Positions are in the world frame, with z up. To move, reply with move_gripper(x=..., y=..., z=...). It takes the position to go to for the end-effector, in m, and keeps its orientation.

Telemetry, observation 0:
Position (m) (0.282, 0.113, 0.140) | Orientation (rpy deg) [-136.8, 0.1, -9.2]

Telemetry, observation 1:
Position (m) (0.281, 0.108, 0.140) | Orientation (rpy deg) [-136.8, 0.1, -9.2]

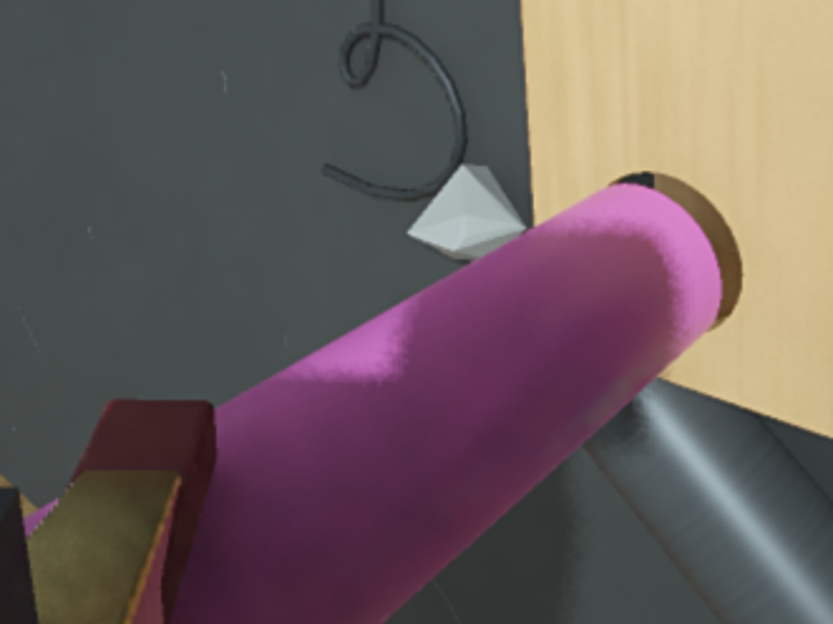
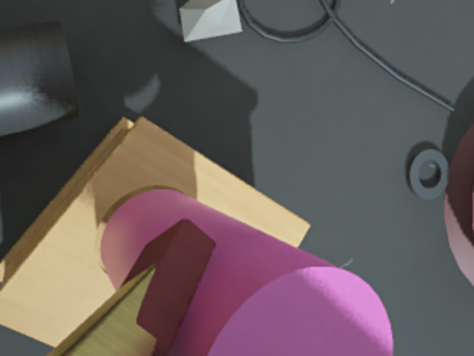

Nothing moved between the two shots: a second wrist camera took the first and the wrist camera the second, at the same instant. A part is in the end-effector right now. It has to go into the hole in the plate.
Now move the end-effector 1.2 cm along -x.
move_gripper(x=0.269, y=0.108, z=0.140)
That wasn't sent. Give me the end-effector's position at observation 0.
(0.282, 0.113, 0.140)
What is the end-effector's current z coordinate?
0.140 m
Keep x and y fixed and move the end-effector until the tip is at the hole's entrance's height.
move_gripper(x=0.281, y=0.108, z=0.134)
